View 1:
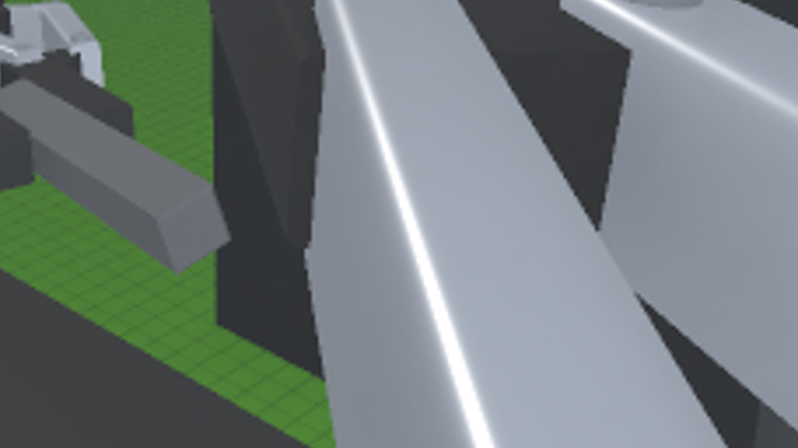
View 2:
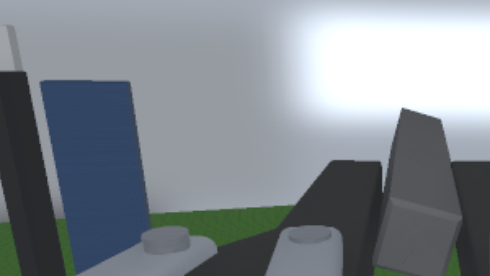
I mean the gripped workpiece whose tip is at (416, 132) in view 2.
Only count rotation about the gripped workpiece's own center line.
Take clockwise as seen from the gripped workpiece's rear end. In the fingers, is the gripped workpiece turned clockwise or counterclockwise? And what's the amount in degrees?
clockwise, 16°
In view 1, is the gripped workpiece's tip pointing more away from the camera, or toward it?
toward
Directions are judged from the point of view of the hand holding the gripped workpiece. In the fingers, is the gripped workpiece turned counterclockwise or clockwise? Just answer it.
clockwise
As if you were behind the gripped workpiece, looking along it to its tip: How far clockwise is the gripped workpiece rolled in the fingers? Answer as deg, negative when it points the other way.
16
